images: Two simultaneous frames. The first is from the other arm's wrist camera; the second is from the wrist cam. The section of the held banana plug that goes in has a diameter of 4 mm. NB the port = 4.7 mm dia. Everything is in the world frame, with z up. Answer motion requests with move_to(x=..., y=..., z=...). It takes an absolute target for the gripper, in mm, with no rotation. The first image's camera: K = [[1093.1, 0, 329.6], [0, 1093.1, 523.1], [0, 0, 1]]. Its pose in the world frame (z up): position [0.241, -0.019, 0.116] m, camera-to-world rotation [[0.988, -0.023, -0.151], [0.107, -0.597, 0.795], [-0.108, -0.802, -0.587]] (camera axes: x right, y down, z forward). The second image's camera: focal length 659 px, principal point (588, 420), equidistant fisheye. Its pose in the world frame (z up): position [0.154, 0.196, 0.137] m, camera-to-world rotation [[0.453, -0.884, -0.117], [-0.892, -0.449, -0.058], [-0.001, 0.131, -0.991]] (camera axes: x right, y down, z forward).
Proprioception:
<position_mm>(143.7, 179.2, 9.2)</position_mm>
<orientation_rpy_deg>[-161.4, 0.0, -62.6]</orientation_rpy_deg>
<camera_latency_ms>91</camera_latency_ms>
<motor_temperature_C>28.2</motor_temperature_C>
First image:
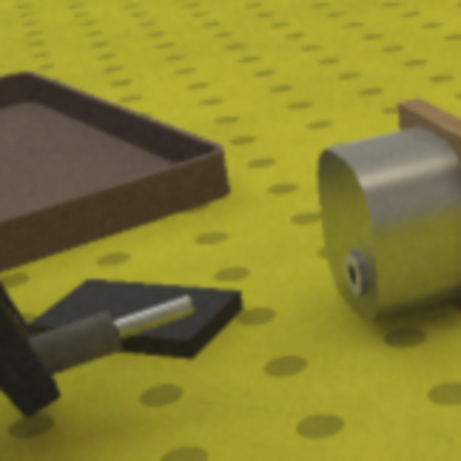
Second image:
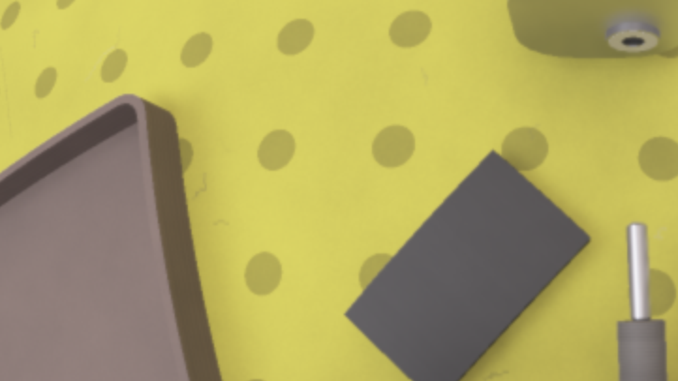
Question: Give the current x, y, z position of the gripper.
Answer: (143.7, 179.2, 9.2)

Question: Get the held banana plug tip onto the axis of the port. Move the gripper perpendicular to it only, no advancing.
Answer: move_to(x=143.8, y=179.0, z=6.6)
